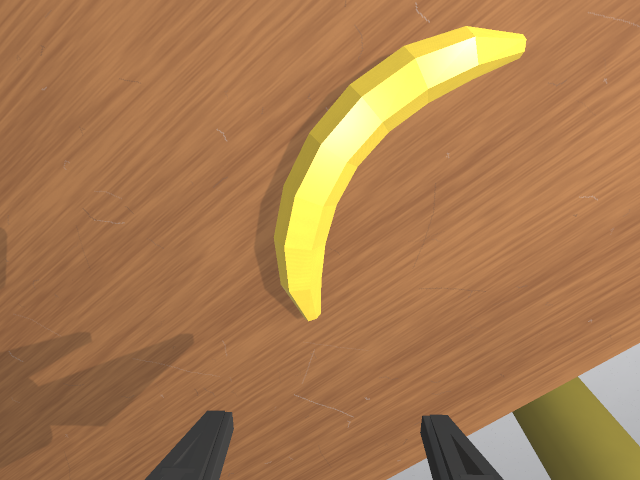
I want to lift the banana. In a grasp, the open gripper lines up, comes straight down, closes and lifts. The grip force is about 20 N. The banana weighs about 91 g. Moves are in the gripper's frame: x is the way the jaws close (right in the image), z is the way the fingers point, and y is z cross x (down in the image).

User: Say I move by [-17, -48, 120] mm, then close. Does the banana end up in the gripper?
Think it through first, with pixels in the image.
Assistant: Open fingertips: [246, 171] and [346, 171]
Their height above the table: 17 mm
Way in: a finger hits the banana at [347, 167].
Answer: No.

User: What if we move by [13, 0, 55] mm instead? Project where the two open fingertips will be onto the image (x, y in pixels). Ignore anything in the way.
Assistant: [295, 317] and [423, 319]

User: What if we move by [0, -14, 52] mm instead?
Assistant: [261, 290] and [395, 291]
